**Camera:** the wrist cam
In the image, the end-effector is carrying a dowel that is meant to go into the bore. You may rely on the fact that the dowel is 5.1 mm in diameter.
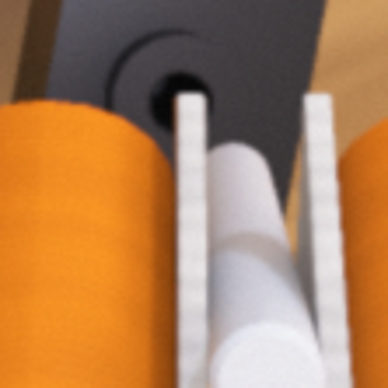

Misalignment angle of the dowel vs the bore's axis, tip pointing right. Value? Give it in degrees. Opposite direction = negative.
+8

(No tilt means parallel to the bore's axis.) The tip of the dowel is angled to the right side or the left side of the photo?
It is angled to the right side.

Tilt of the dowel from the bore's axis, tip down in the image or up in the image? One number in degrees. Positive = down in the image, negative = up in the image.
-1

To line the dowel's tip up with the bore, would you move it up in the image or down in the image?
Down

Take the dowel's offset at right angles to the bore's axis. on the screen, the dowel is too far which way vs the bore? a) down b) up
b
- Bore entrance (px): (180, 103)
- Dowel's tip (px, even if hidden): (232, 180)
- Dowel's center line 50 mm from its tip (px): (258, 328)
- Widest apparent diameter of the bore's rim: 60 px
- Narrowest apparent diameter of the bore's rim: 59 px
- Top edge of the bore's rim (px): (180, 73)
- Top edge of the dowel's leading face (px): (232, 149)
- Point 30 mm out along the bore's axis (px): (232, 141)
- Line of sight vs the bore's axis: 10°

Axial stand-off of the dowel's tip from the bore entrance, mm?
Can't tell exactly from nearly end-on: roughly 41 to 65 mm. A side view would settle it.
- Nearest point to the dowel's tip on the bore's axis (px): (295, 187)
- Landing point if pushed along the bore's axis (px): (133, 97)
